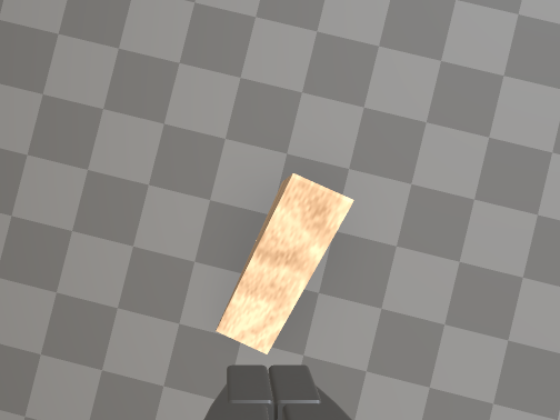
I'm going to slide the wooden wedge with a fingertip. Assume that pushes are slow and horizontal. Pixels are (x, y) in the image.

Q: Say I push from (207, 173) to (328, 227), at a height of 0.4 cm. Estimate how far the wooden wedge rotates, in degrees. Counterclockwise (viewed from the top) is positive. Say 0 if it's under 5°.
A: -56

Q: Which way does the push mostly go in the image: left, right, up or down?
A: right
